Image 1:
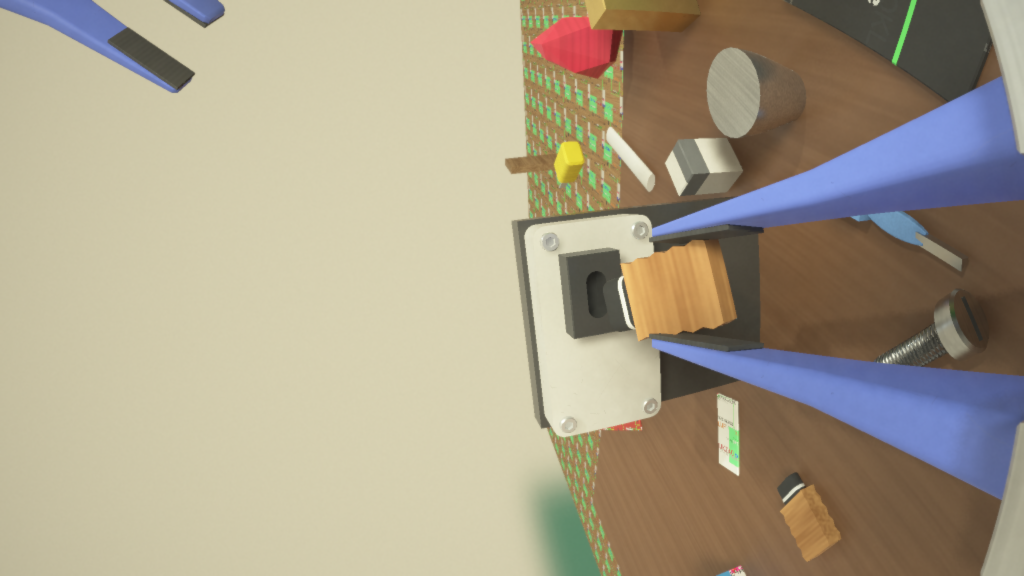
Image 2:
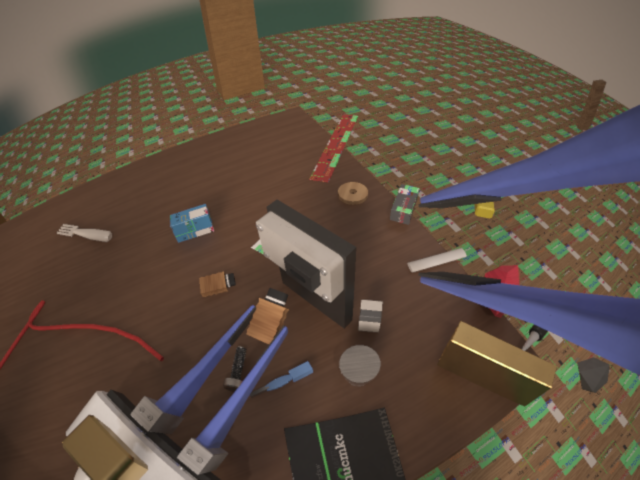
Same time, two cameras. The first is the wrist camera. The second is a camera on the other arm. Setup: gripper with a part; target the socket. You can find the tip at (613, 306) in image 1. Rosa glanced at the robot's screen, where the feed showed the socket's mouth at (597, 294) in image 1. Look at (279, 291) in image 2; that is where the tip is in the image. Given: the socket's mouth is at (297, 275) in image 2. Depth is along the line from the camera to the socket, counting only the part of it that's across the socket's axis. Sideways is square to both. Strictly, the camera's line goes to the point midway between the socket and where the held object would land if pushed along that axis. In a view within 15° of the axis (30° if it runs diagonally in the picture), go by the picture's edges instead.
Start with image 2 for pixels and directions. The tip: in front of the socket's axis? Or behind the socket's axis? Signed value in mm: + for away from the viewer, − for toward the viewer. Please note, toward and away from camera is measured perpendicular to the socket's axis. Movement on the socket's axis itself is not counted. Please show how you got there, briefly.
Image 2: tip at (279, 291), socket at (297, 275)
Image 1: tip at (613, 306), socket at (597, 294)
Let g be the gap along the axis, d the offset away from image 2's camera, and s the offset downward in image 2
s ≈ -0.7 mm
In image 2 it looks 17.5 mm out along the axis: 0.93 g + 0.37 d = 17.5
In image 1 it looks 6.0 mm out along the axis: 0.38 g + 0.92 d - 0.06 s = 6.0
Solving: g = 19.4 mm, d = -1.6 mm
=> -1.6
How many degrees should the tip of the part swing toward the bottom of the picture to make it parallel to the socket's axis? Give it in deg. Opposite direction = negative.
27
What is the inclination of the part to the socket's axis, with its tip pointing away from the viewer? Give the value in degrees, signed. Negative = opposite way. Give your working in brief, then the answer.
If it were straight, the part would be seen about 72° from end-on
It's seen about 88° from end-on
Its back end leans 88 - 72 = 16° away from the viewer, so its tip points toward the viewer
=> -16
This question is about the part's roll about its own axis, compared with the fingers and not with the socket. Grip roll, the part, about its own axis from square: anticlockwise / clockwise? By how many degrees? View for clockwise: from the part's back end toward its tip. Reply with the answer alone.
7° anticlockwise
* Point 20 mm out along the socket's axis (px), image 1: (620, 306)
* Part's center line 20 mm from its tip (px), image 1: (665, 293)
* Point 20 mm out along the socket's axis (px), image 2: (278, 292)
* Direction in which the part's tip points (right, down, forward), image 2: [0.35, -0.92, 0.21]
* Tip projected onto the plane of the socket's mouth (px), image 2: (297, 274)
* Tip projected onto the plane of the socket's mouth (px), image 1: (592, 294)
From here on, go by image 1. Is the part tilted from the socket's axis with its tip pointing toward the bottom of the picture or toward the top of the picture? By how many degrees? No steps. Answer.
28° down
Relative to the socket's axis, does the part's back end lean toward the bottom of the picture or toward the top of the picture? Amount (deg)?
28° up
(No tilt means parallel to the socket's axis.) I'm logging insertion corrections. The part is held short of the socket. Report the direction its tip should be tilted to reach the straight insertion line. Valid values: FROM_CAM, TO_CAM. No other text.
FROM_CAM
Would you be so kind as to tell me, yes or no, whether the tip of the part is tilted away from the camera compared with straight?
No
